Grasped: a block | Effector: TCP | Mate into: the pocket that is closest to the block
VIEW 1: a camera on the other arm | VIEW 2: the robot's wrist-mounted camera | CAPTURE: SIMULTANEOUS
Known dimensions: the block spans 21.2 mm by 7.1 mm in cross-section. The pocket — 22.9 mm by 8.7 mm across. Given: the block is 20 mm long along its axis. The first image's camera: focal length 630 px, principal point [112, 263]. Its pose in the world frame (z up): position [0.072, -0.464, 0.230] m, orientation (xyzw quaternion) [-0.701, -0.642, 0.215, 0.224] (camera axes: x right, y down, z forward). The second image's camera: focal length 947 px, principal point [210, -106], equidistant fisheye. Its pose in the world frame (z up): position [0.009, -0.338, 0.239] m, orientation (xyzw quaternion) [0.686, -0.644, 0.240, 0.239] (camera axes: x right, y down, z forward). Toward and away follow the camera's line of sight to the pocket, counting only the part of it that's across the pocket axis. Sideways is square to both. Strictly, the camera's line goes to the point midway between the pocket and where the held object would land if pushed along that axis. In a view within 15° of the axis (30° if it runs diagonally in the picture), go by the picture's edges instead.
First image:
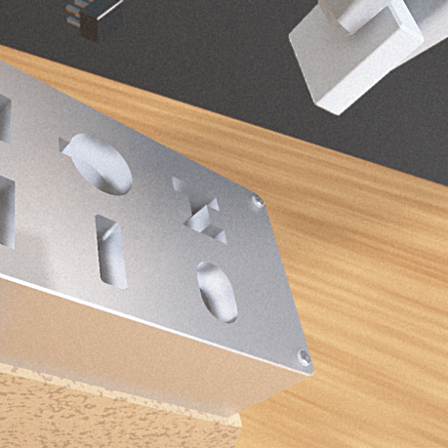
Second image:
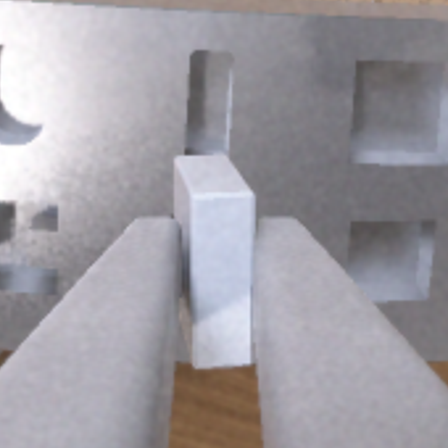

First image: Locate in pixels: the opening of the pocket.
[110, 250]

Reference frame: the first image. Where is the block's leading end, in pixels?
[311, 74]

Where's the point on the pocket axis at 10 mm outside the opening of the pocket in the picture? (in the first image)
[133, 230]

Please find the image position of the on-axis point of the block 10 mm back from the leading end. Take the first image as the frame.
[349, 38]

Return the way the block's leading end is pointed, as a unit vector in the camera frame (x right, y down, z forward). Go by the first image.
[-0.52, 0.50, 0.69]

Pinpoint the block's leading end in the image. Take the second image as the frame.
[201, 232]

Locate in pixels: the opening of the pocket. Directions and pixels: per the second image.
[209, 107]

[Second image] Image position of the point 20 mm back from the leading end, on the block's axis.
[223, 282]

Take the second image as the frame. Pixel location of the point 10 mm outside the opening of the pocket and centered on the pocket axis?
[211, 118]

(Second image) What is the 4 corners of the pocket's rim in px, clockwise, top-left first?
[190, 49], [234, 51], [227, 163], [184, 161]

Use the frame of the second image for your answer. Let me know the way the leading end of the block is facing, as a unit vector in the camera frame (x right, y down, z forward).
[-0.13, 0.06, 0.99]

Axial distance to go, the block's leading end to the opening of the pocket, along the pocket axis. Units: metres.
0.0660 m

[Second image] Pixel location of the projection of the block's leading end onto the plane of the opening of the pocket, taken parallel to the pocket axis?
[191, 123]

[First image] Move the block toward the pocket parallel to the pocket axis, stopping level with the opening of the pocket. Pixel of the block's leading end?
[119, 244]

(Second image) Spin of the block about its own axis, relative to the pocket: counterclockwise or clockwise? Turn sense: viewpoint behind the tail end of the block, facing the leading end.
counterclockwise

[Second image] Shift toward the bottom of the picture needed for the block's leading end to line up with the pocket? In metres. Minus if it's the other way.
-0.0032

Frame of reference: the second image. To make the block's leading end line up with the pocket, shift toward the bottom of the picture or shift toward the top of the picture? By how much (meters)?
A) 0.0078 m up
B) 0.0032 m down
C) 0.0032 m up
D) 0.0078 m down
C

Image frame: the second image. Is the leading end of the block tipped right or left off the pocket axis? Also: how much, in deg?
left, 5.2°

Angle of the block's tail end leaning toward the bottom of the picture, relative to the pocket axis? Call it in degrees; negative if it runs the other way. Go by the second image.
-2.4

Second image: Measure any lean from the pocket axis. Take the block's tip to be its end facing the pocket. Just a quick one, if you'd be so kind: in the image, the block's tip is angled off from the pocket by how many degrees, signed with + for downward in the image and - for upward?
+2.4°
